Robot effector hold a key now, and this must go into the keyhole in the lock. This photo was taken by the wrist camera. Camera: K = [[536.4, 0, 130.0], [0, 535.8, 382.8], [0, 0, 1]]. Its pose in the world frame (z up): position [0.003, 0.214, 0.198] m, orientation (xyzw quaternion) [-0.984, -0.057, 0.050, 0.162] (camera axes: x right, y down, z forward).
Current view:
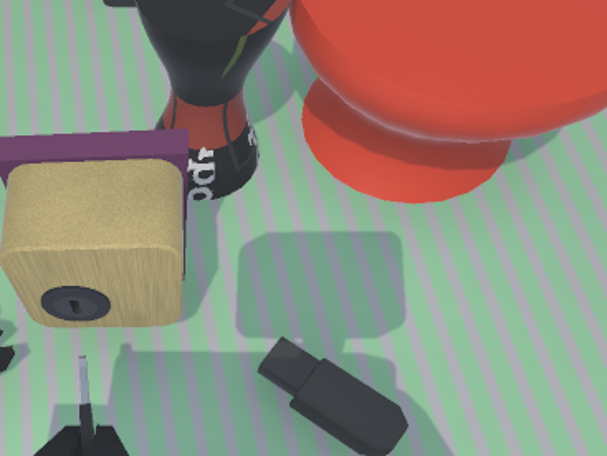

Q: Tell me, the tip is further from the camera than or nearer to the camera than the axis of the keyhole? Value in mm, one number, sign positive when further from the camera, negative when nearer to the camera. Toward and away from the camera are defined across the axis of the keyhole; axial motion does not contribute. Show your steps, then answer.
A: Tip at (82, 358), keyhole at (75, 307)
Gap along the axis ≈ 18.8 mm
Pushed straight in, it lands at (85, 305)
Its miss has a component of 2.5 px nearer to the camera
Scale that way ≈ 1.37 px/mm
Offset = 2.5 / 1.37 = 1.8 mm
Answer: -1.8
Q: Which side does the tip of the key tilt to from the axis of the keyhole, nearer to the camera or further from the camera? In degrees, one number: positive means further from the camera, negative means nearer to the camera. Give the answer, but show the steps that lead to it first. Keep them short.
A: If it were straight, the key would be seen about 69° from end-on
It's seen about 56° from end-on
Its back end leans 69 - 56 = 13° nearer to the camera, so its tip points further from the camera
Answer: 13
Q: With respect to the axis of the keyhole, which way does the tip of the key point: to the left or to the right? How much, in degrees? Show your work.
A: Tip at (82, 358)
30 mm back along its center line: (88, 443)
If it were straight, that would be at (77, 450)
The difference has a component of 10.6 px to the right
At about 3.37 px/mm, that's 10.6 / 3.37 = 3.1 mm
Its back end leans asin(3.1 / 30) = 6° that way, so its tip points to the left
Answer: 6 degrees left
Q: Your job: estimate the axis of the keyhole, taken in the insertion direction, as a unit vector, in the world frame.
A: [-0.11, 0.99, 0.00]
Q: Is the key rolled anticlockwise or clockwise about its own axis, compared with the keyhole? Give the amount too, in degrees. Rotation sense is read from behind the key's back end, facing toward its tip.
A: Can't tell exactly from this view: probably between 23 degrees clockwise and 5 degrees anticlockwise. A closer look or another angle would help.
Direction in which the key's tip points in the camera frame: [-0.11, -0.85, 0.51]
